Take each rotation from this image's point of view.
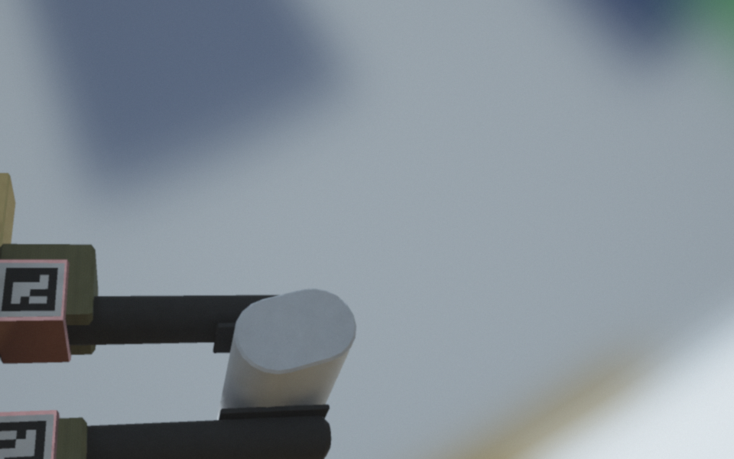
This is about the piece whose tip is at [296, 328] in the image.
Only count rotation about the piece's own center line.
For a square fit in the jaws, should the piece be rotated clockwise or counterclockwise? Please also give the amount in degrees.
15 degrees clockwise
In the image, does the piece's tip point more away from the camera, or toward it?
toward
